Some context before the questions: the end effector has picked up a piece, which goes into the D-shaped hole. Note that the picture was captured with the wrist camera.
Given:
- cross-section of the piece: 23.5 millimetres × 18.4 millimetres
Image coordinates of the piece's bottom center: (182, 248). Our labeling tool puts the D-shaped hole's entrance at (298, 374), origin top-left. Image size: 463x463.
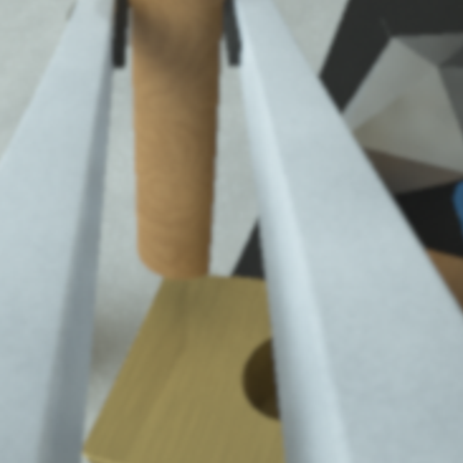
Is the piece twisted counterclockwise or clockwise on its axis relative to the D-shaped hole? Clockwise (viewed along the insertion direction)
Counterclockwise
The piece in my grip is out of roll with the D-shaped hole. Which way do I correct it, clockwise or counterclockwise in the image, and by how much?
Clockwise, by 20°.
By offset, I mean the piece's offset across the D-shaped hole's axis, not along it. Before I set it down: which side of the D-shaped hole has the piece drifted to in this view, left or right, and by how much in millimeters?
Left, 20.7 millimeters
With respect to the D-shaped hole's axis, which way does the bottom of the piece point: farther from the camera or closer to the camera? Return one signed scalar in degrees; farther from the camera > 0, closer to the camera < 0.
-1
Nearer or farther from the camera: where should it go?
nearer
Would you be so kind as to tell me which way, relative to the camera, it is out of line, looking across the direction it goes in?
Away from the camera
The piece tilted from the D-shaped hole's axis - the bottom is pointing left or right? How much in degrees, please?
11 degrees left
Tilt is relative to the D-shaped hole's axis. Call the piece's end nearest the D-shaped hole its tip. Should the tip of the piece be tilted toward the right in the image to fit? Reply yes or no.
yes
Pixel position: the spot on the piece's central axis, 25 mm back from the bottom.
(184, 179)
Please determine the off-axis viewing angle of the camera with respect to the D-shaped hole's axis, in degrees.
29
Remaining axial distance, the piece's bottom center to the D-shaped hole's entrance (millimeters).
11.5 mm
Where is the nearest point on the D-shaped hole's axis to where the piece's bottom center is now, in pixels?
(295, 351)
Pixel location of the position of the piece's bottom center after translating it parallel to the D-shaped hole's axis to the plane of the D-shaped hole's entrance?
(189, 273)
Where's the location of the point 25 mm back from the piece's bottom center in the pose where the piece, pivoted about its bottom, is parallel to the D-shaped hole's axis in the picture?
(163, 184)
